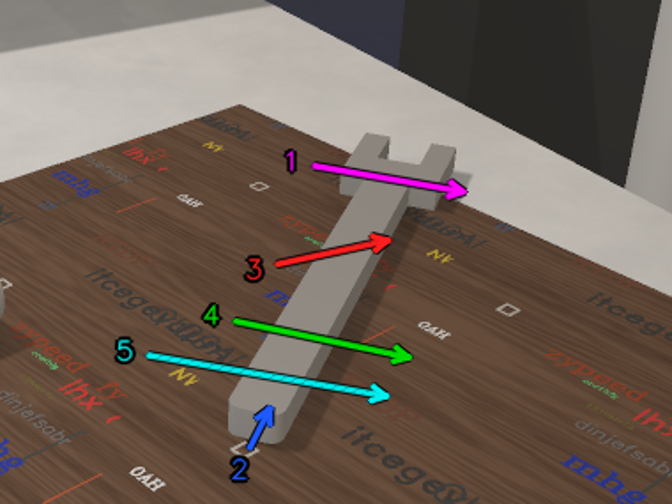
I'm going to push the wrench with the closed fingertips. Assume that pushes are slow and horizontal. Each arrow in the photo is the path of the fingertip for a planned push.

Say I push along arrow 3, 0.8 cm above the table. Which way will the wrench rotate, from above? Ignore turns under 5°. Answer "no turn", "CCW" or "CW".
no turn
